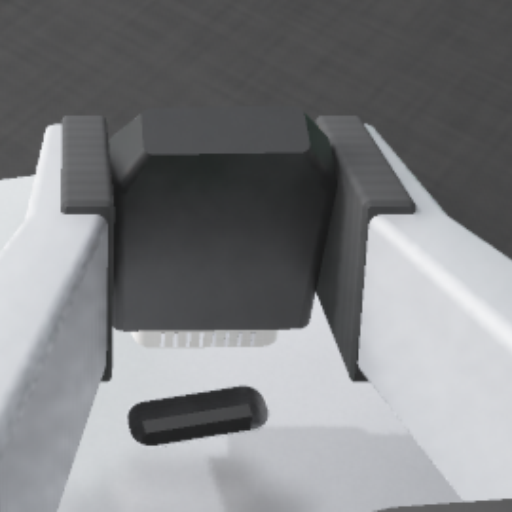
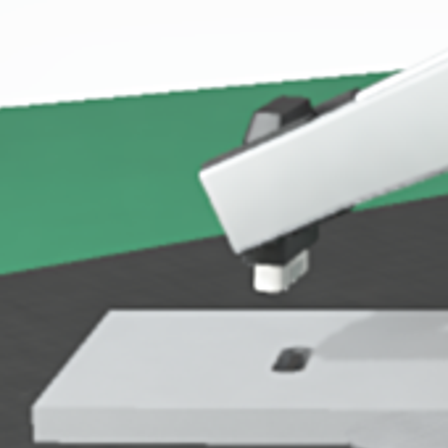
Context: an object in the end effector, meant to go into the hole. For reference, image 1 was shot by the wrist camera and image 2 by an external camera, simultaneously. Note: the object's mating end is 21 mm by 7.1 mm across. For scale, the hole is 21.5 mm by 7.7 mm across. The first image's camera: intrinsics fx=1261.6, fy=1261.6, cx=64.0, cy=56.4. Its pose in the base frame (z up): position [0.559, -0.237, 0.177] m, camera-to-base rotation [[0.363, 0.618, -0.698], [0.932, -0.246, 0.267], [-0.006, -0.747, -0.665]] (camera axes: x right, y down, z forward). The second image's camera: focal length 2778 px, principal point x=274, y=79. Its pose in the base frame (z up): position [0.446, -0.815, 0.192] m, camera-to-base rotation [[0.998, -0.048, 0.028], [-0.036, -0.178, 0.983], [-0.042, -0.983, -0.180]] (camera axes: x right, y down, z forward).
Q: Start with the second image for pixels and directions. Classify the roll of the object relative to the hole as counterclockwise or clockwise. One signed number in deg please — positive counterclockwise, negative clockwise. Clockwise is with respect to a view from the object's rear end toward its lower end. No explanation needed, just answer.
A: -10
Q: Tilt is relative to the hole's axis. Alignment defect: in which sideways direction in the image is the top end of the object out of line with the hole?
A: Right
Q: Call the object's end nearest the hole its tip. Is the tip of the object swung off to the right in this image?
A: No.
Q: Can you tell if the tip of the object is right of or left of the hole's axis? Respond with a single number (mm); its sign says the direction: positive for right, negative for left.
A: -2
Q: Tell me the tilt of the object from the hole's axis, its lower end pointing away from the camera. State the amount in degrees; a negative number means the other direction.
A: 2
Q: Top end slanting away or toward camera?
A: toward
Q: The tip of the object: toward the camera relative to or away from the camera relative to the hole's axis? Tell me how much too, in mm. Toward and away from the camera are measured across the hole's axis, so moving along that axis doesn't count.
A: 0 mm
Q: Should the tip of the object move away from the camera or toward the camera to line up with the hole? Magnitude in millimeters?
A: 0 mm
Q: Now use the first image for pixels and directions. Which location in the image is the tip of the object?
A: x=204, y=326
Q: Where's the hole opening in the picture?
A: x=198, y=415
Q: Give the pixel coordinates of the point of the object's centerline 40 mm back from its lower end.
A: x=223, y=141
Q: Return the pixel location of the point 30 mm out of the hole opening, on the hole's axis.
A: x=212, y=293
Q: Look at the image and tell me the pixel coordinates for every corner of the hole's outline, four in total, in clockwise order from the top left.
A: x=123, y=405, x=258, y=383, x=273, y=426, x=134, y=449
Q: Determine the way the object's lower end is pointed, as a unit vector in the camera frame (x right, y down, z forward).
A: [0.02, 0.71, 0.70]
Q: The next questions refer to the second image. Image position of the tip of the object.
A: x=281, y=278
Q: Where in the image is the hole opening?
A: x=292, y=359
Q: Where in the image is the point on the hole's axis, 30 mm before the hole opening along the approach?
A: x=287, y=236
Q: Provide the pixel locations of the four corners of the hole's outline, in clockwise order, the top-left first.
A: x=283, y=347, x=315, y=347, x=302, y=372, x=269, y=372
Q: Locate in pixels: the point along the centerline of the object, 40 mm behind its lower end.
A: x=281, y=113
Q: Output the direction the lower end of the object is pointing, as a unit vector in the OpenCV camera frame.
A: [0.00, 0.98, 0.21]
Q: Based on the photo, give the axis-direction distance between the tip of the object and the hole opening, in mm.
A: 20 mm
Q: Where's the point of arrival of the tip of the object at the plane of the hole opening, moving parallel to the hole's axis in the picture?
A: x=284, y=359
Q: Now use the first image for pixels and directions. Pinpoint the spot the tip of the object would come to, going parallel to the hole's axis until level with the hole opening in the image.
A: x=195, y=404
